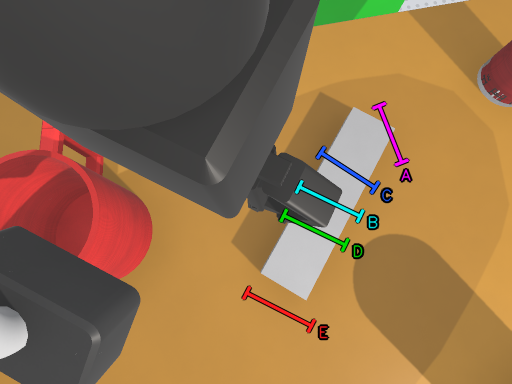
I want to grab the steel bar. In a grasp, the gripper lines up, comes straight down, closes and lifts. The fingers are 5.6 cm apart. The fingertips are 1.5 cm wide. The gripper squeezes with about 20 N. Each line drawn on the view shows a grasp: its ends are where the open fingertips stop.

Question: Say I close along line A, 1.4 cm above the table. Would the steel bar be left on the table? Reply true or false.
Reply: true
